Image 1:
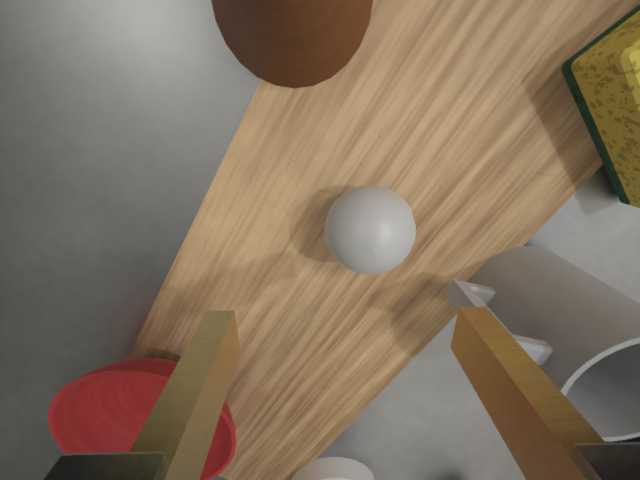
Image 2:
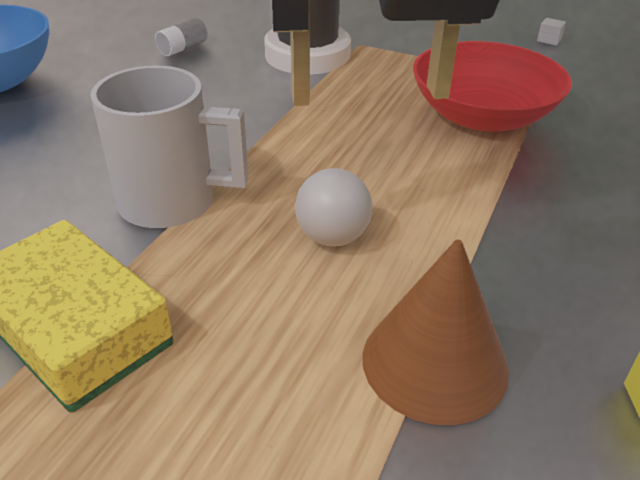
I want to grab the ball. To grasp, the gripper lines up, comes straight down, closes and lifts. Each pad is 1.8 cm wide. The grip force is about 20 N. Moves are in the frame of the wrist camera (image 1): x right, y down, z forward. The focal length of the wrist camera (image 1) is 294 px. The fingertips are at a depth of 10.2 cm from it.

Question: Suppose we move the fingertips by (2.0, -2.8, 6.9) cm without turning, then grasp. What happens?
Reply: It's held firmly, and lifts cleanly.
